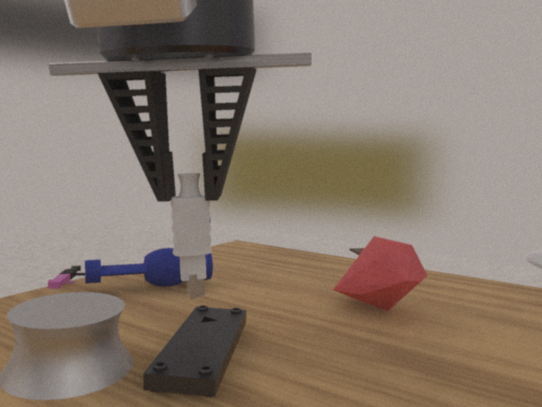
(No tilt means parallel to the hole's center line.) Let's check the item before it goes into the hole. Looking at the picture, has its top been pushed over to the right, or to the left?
Left
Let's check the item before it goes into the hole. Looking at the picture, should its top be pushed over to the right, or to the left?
Right
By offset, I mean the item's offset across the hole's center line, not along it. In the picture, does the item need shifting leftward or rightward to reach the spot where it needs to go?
It needs shifting rightward.
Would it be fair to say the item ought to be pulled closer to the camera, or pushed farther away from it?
pushed
